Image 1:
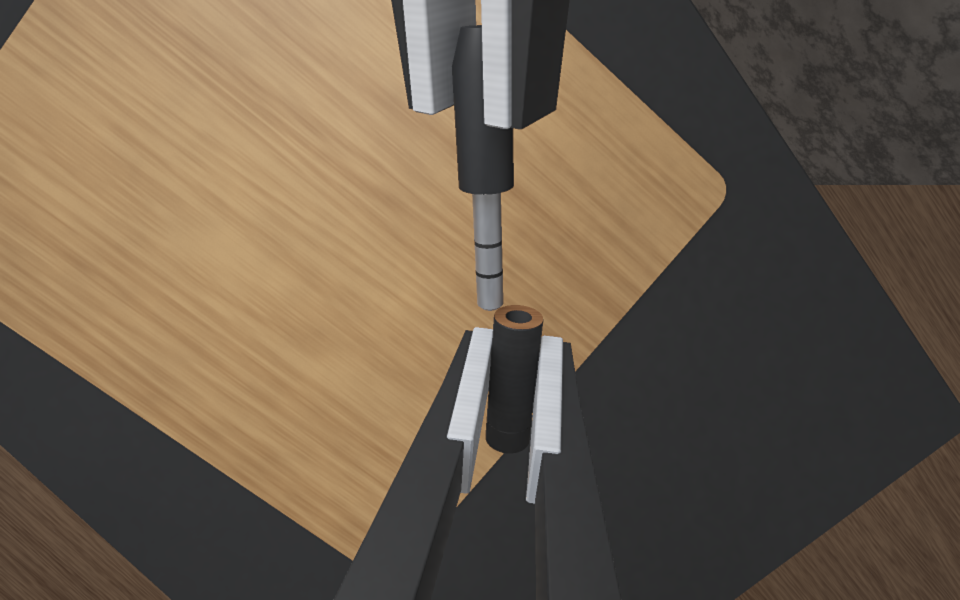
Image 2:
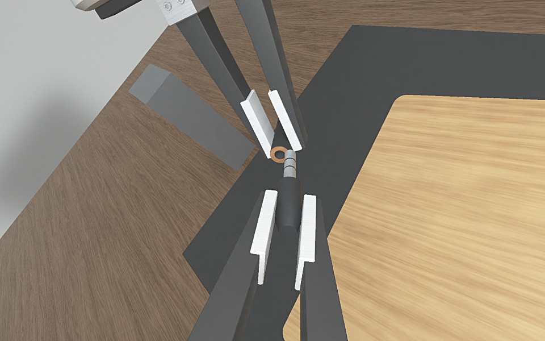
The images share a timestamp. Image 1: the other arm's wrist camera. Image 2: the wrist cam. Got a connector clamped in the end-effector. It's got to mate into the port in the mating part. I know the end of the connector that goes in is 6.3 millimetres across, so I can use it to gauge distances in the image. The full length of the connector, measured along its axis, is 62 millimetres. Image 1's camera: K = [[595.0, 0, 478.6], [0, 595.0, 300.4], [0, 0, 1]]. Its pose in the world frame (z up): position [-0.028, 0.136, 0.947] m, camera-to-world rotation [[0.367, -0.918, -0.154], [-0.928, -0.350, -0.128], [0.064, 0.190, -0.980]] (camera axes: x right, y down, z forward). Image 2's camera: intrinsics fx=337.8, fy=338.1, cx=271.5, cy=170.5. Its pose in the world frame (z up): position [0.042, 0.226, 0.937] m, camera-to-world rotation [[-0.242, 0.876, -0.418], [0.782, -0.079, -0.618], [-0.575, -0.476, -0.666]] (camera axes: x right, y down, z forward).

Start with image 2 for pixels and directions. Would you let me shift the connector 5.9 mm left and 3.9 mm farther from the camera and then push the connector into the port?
No. Swing the connector's tail end 4° left and 3° farther from the camera, pivoting on its tip. Then make that move, and push it straight in.
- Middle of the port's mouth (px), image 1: (518, 316)
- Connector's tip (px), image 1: (490, 306)
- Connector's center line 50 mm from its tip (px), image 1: (482, 89)
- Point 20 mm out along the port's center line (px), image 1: (525, 240)
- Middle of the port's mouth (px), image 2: (279, 154)
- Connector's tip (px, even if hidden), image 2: (290, 153)
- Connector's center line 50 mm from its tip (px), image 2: (288, 213)
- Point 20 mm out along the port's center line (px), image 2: (275, 176)
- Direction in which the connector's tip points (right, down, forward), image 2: [0.06, -0.59, 0.81]
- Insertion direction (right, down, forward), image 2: [0.13, -0.62, 0.77]
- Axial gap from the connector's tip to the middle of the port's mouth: 2.2 mm
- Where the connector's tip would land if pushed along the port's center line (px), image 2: (290, 151)
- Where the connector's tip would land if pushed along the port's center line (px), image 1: (489, 314)
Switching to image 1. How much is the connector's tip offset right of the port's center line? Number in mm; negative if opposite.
-7.0
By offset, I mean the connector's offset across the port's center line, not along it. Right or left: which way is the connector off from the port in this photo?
It's off to the left.
